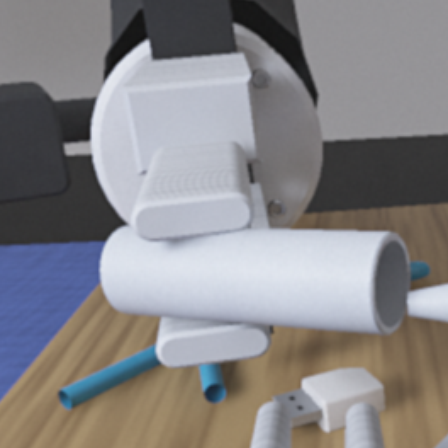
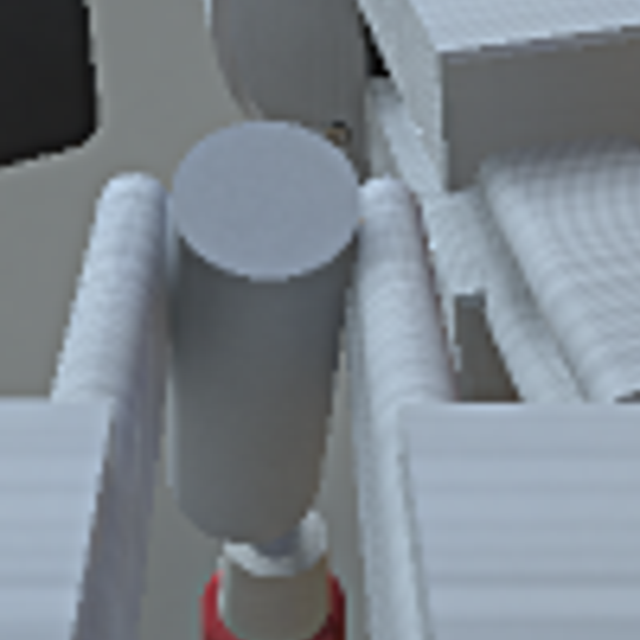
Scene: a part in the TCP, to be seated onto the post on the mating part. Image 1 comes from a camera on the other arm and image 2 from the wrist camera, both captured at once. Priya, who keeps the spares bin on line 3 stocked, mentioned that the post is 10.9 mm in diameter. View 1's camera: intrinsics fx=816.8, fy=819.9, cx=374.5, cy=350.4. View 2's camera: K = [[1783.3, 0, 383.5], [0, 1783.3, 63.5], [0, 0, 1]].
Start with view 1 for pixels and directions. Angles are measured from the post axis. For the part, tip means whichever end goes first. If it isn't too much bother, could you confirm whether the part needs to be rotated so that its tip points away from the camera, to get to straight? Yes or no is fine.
Yes
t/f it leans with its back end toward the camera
false
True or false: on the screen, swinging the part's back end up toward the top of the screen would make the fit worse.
True
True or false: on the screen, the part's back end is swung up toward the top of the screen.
True
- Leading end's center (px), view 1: (392, 284)
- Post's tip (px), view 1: (408, 304)
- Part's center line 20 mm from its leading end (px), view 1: (266, 277)
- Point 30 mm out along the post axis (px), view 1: (198, 309)
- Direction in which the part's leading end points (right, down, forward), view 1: [0.91, 0.08, -0.40]
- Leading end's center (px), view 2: (245, 474)
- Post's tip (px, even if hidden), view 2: (277, 489)
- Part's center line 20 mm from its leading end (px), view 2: (254, 366)
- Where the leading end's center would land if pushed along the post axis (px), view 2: (245, 490)
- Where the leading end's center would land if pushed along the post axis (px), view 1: (407, 283)
